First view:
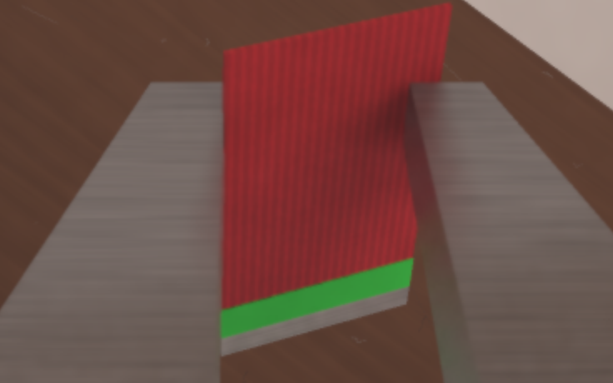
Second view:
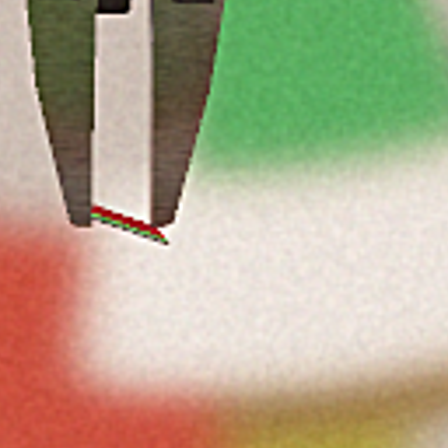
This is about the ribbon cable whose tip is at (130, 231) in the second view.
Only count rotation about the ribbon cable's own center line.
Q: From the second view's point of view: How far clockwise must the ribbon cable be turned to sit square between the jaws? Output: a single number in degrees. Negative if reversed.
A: -19
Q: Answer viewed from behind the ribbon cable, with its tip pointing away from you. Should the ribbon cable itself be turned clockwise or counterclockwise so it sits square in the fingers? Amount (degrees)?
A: clockwise, 19°
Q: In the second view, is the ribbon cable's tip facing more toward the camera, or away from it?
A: toward
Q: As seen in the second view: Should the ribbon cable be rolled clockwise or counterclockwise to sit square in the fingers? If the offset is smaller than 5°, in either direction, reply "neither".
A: counterclockwise
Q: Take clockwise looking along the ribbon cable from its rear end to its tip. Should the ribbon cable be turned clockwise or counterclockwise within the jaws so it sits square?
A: clockwise
